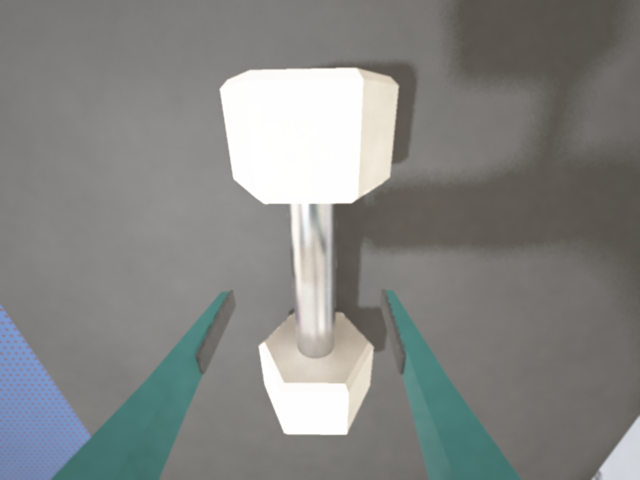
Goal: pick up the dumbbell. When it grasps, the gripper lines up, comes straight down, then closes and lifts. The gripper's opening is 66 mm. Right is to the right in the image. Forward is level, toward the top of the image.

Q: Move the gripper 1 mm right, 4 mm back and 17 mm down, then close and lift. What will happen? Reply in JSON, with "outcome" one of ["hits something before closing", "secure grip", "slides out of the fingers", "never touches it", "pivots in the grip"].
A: {"outcome": "slides out of the fingers"}

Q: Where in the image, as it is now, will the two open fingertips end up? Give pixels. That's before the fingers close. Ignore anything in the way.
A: (247, 283) and (375, 282)

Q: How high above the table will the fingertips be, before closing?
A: 40 mm

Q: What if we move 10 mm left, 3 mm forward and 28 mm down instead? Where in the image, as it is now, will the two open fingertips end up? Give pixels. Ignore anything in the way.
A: (232, 261) and (353, 259)

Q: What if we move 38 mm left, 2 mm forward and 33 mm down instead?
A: (186, 257) and (302, 256)

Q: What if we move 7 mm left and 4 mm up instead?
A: (216, 302) and (366, 301)
